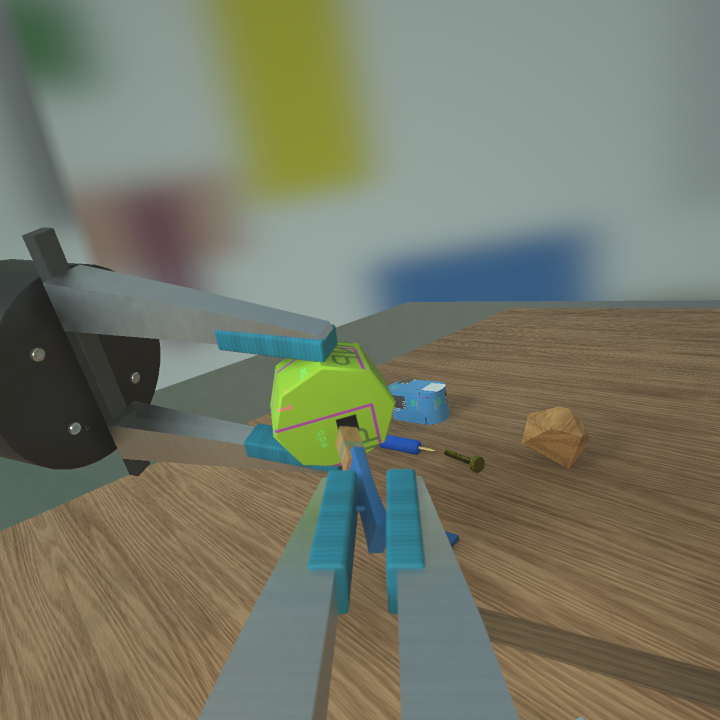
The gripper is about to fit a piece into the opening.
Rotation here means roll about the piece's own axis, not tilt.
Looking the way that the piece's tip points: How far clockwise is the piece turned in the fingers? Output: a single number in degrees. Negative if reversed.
16.9
